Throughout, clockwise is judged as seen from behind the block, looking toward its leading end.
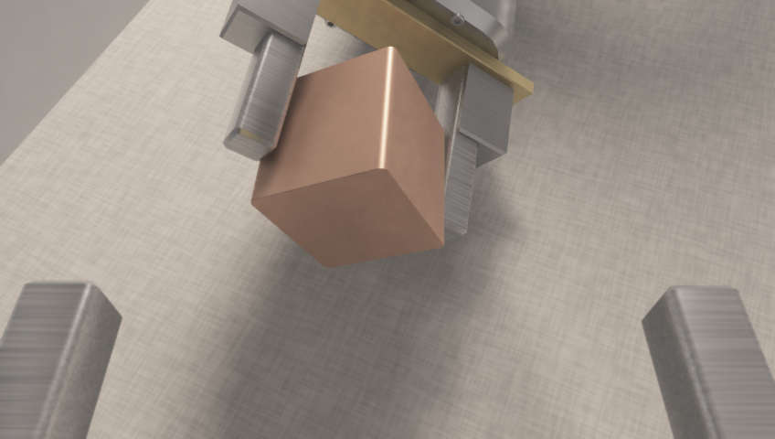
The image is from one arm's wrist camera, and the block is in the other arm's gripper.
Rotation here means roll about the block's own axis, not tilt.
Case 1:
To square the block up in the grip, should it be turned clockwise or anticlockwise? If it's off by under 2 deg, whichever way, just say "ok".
Clockwise
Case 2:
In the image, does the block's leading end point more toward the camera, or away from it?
Toward
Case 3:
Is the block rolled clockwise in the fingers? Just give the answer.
No
